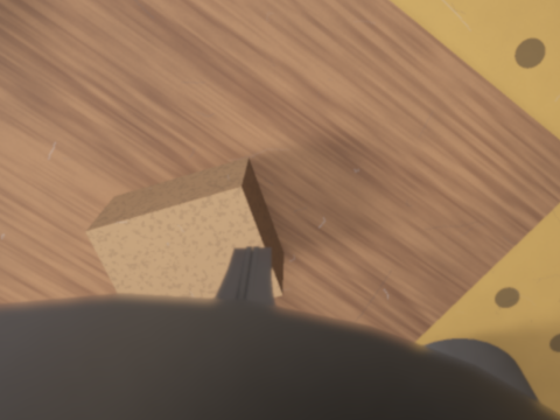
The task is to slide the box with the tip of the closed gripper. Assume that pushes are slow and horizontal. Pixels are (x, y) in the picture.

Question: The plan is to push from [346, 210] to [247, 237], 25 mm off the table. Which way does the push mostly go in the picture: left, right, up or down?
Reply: left

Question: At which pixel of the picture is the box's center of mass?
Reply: [194, 243]

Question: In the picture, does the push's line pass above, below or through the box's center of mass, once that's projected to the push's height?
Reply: Through it

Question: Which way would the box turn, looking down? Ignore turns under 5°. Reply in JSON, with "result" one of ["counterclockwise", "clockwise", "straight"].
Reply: {"result": "straight"}
